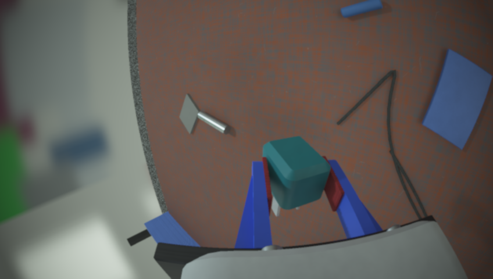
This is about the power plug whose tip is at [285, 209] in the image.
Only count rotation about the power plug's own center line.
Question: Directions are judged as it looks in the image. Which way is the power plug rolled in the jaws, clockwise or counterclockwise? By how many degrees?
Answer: Counterclockwise, 18°

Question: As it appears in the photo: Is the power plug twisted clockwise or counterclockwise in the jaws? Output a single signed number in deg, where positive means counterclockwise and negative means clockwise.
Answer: 18
